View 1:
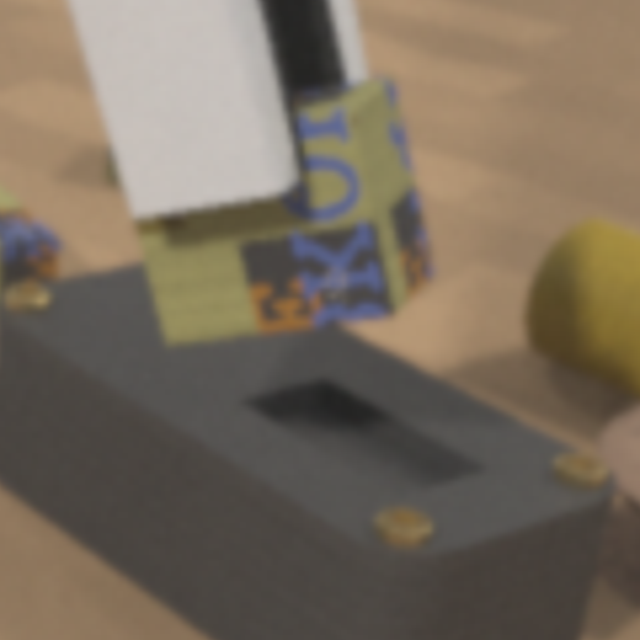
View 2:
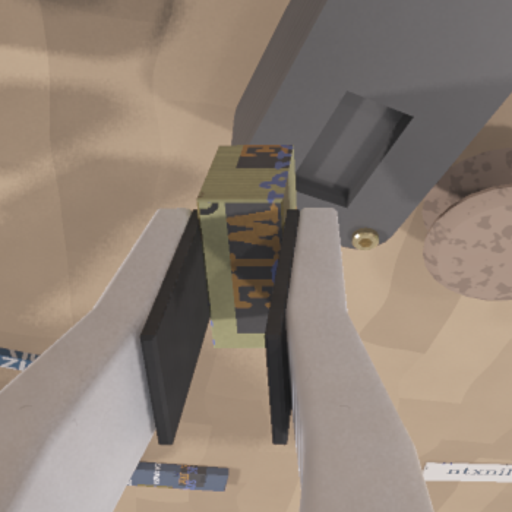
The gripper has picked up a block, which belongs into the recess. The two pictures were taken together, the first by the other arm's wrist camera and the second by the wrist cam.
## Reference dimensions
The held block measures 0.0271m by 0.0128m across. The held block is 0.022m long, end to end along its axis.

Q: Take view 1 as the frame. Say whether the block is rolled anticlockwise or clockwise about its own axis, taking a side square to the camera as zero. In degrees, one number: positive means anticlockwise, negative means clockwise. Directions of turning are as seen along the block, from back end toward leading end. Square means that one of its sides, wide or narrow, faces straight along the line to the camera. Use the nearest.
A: -25
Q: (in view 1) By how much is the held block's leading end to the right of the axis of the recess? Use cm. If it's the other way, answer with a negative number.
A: -0.9
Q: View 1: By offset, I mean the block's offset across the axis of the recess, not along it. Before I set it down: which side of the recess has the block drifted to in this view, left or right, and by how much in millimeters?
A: Left, 9 millimeters
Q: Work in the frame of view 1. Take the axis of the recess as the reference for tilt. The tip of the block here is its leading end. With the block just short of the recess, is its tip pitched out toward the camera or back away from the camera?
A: Out toward the camera
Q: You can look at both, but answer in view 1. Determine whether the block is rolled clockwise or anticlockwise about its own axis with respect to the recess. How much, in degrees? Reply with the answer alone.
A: anticlockwise, 27 degrees
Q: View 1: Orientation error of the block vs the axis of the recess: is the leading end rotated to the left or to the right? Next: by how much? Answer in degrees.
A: right, 21 degrees
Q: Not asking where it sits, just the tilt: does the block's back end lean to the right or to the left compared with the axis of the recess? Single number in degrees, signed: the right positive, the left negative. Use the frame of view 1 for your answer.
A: -21
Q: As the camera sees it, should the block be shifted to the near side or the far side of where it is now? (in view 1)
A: the far side
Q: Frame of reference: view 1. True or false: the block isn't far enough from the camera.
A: True
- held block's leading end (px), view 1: (299, 312)
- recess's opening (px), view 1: (360, 434)
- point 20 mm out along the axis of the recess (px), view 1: (385, 277)
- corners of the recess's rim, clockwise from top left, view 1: (237, 400), (325, 377), (489, 469), (399, 496)
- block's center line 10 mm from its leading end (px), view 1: (279, 225)
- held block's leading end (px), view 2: (261, 214)
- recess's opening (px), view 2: (347, 154)
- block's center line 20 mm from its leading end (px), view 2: (248, 271)
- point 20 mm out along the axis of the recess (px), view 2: (348, 228)
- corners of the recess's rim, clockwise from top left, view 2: (347, 90), (414, 116), (347, 208), (285, 188)
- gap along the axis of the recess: 2.0 cm
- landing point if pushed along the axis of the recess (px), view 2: (267, 139)
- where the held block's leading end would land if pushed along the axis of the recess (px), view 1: (277, 474)
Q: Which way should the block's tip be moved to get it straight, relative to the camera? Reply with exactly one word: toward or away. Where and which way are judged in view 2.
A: toward
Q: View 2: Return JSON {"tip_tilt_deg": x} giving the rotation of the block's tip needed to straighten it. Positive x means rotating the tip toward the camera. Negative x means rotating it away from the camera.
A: {"tip_tilt_deg": 21}
